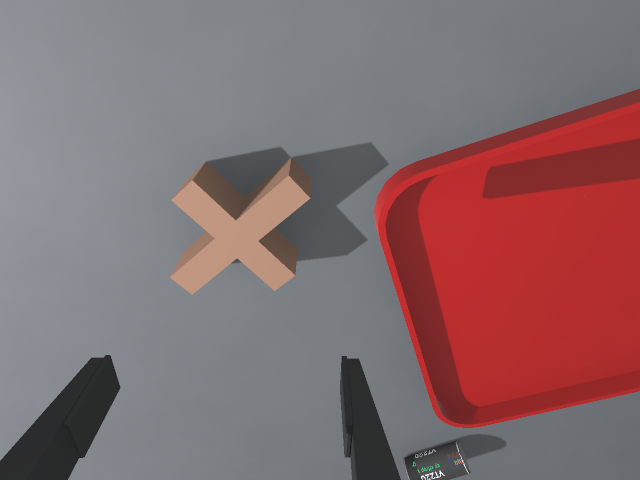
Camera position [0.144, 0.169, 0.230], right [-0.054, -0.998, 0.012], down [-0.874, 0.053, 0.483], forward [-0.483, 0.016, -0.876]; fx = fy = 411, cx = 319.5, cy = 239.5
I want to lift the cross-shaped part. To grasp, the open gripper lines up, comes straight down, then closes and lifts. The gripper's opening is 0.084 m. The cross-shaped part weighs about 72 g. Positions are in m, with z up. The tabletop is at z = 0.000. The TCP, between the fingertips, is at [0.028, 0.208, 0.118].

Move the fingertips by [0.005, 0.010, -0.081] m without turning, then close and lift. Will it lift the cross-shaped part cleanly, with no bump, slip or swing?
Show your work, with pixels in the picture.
Open fingertips: [157, 250] and [312, 251]
Their height above the table: 0.037 m
Way in: clear.
Between the pads: nothing. They close 0.007 m short of it.
Answer: No
